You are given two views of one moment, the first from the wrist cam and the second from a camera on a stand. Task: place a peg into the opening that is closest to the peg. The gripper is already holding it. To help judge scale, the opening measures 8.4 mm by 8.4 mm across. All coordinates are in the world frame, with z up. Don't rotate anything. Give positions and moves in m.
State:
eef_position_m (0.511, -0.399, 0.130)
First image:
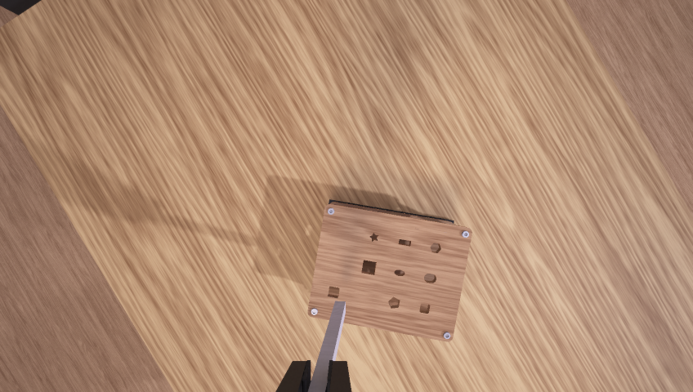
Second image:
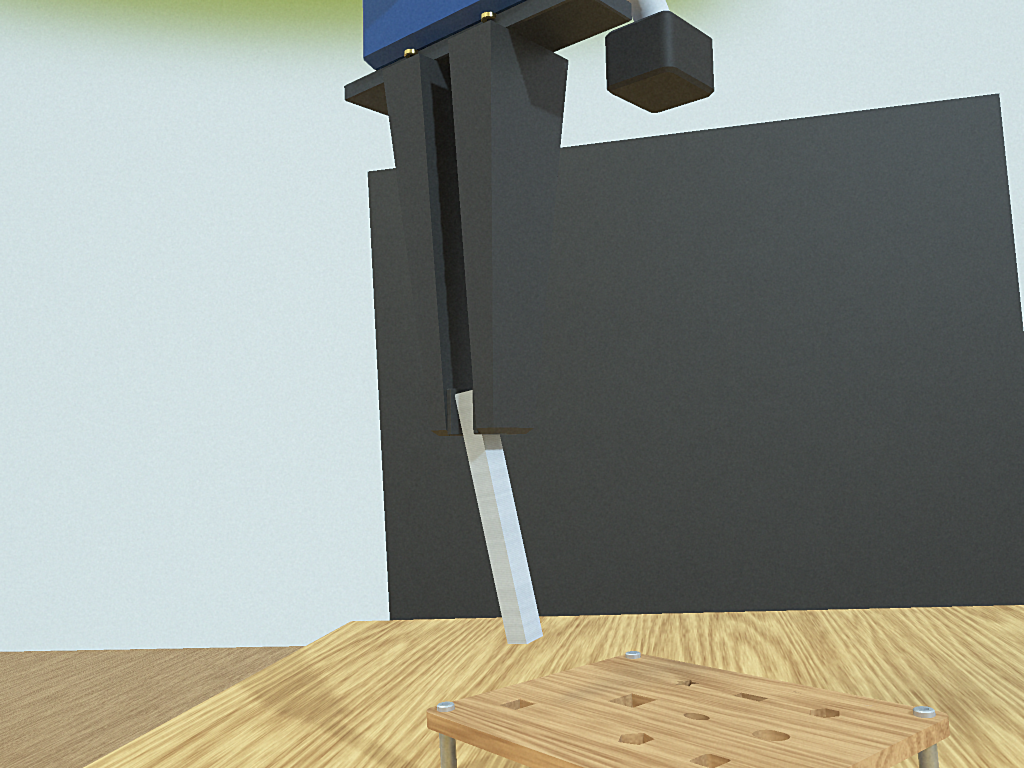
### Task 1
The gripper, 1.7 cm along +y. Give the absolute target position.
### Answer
(0.511, -0.382, 0.130)
